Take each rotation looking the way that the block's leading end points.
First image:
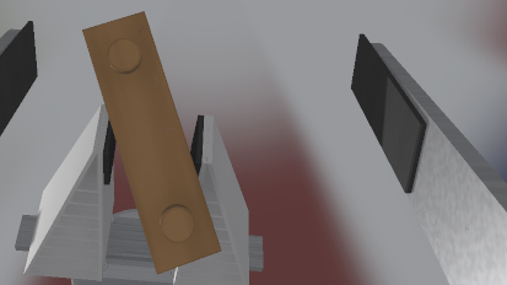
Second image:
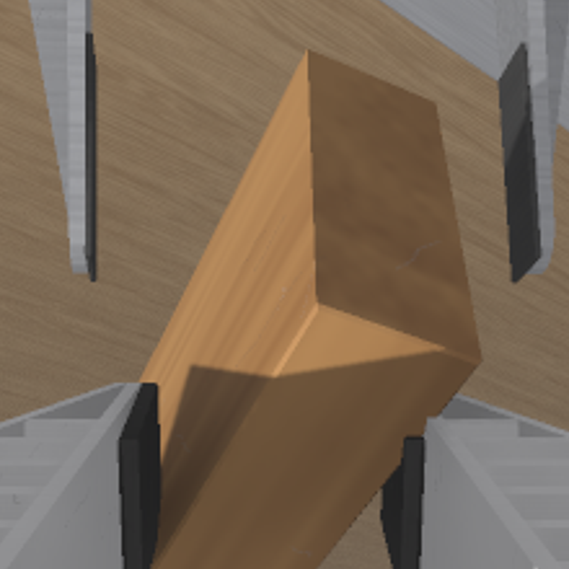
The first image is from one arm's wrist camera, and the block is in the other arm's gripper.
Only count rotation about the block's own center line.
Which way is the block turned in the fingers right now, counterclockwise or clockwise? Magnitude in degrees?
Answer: Clockwise, 24°
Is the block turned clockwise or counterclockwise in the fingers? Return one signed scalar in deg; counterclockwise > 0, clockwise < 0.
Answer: -24
